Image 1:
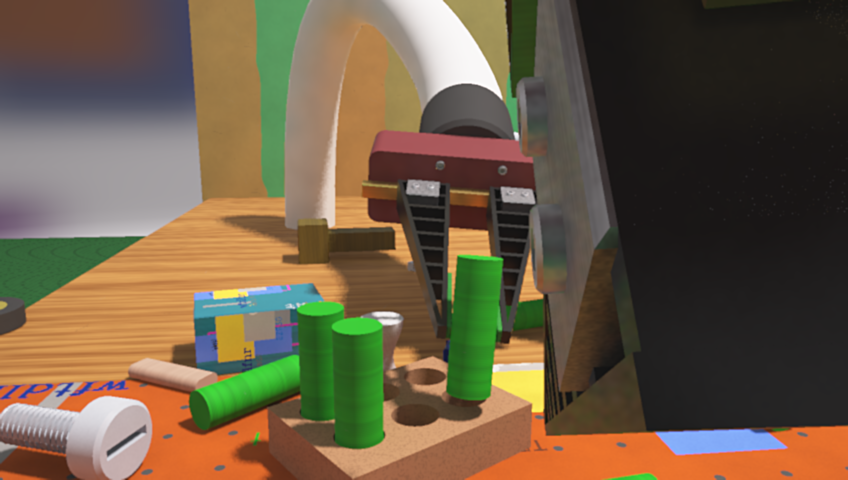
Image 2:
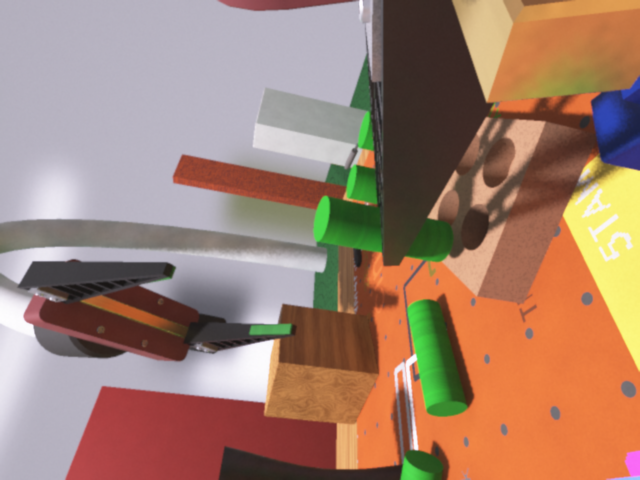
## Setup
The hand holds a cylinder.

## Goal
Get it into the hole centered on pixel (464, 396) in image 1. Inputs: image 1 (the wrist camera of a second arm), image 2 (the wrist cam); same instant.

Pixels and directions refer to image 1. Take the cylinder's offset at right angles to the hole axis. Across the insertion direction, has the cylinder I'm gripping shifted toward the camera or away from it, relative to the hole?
It has shifted toward the camera.

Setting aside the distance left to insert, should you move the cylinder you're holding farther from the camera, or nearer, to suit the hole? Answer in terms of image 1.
Farther

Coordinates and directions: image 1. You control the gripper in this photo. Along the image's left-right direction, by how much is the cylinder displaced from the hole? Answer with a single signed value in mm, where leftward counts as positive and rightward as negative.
-1.6 mm

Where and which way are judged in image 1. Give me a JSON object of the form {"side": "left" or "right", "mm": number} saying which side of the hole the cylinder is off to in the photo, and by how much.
{"side": "right", "mm": 1.6}

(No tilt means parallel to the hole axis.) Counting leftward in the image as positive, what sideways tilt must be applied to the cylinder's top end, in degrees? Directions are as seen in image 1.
4°

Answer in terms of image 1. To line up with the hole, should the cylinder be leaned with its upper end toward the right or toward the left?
Its upper end should be leaned toward the left.

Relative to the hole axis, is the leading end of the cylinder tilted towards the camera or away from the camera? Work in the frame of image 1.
Towards

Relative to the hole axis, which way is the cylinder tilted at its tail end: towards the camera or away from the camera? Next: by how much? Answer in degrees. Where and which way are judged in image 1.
Away, 8°

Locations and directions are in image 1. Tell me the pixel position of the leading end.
(468, 392)

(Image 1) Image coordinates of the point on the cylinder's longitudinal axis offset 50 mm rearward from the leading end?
(478, 267)

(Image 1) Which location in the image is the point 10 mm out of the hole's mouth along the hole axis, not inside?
(464, 374)

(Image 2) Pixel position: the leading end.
(439, 241)

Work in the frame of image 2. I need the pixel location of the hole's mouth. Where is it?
(474, 227)

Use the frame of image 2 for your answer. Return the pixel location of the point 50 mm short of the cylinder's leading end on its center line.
(331, 220)

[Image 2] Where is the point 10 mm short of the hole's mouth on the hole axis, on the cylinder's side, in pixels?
(451, 222)

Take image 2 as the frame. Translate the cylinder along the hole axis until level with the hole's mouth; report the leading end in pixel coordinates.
(456, 245)

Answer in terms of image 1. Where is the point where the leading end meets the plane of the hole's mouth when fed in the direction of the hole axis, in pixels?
(468, 411)

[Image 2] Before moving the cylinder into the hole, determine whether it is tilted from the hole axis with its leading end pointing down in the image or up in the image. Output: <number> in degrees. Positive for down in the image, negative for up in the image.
1
